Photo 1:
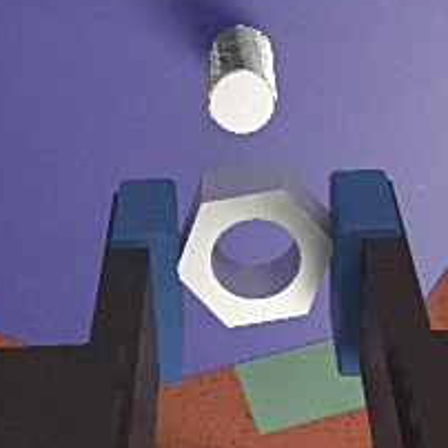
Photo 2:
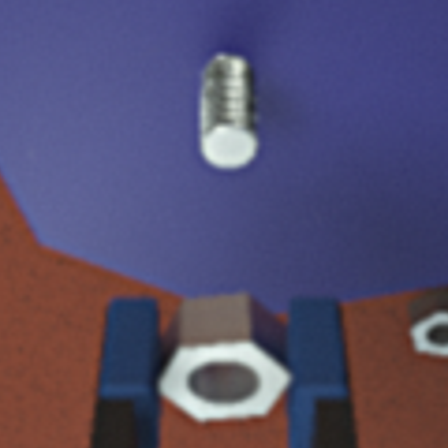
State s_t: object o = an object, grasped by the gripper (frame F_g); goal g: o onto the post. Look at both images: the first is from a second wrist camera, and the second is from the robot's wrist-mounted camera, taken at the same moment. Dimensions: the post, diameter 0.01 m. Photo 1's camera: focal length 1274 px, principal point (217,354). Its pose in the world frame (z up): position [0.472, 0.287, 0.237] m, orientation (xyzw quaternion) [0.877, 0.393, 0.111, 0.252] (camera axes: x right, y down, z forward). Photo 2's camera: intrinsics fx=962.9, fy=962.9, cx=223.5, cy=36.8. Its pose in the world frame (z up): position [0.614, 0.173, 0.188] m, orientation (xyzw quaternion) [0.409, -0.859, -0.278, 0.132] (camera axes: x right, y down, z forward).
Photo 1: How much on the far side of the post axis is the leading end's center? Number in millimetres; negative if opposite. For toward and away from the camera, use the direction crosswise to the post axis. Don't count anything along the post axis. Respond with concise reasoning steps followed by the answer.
Photo 1: leading end at (254,226), post at (241,103)
Photo 2: leading end at (223,330), post at (229,148)
Let g be the gap along the axis, d the offset away from photo 1's camera, and s the offset to the right in photo 1
s ≈ 0.9 mm
In photo 1 it looks 14.4 mm out along the axis: 0.36 g + 0.93 d - 0.01 s = 14.4
In photo 2 it looks 25.9 mm out along the axis: 0.67 g - 0.74 d = 25.9
Solving: g = 39.1 mm, d = 0.4 mm
=> 0.4

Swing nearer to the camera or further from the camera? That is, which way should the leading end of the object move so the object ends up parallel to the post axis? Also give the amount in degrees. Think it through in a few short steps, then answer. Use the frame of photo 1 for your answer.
If it were straight, the object would be seen about 26° from end-on
It's seen about 26° from end-on
Its tail end leans 26 - 26 = 0°
=> 0°

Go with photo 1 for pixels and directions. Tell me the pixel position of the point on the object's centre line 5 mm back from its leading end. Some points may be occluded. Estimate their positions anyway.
(254,245)

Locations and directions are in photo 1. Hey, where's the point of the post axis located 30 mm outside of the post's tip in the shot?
(245,190)

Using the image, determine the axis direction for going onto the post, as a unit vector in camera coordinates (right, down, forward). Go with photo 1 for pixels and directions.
[0.00, -0.53, 0.85]

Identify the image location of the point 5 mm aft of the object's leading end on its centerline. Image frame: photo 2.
(223,360)

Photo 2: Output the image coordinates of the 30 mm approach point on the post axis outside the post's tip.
(229,283)

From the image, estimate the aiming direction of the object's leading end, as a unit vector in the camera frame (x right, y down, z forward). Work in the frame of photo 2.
[0.00, -0.59, 0.81]

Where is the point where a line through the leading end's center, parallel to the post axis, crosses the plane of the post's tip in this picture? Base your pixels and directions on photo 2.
(223,145)

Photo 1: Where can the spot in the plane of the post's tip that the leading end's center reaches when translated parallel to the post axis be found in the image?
(248,106)
